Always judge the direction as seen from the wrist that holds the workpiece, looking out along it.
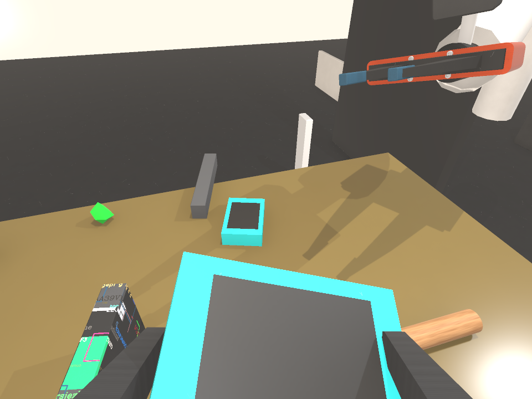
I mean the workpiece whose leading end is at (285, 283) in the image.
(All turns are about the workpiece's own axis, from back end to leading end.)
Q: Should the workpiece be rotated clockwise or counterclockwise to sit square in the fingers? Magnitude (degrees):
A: Counterclockwise, 19 degrees
